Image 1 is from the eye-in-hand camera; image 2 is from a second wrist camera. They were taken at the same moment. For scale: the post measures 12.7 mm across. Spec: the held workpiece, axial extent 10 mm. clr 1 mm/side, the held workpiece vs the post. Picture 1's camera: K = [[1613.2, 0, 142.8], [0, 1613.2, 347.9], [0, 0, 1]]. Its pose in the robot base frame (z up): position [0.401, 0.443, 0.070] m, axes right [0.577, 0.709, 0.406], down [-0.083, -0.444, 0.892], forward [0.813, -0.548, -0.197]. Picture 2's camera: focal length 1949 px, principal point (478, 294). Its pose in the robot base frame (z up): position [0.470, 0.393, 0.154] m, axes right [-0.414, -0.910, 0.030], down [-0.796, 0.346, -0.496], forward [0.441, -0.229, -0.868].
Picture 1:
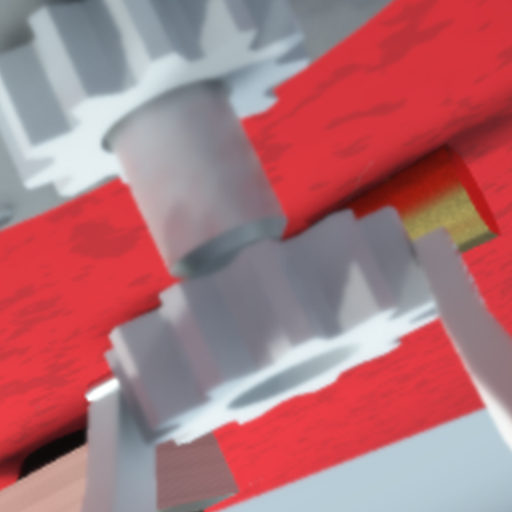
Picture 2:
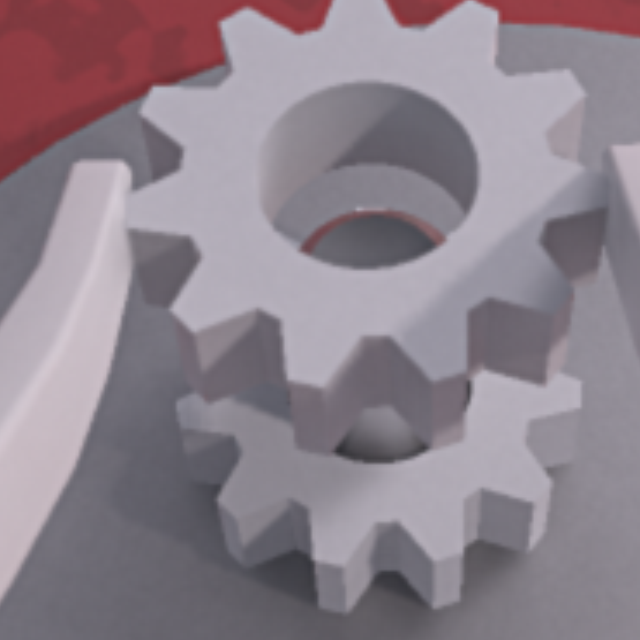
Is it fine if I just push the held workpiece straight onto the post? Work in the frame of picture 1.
Yes. It's lined up and straight, so slide it straight on.
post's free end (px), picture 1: (234, 260)
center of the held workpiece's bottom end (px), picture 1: (251, 285)
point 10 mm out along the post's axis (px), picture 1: (278, 351)
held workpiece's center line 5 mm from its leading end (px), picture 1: (272, 331)
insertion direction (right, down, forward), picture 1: [-0.41, -0.89, 0.20]
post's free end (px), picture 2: (376, 273)
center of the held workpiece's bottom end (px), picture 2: (370, 251)
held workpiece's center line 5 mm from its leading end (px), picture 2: (368, 213)
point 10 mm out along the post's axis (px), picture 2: (373, 197)
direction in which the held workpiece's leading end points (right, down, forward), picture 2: [-0.03, 0.50, 0.87]
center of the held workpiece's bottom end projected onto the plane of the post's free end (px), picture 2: (371, 273)
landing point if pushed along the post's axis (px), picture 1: (238, 258)
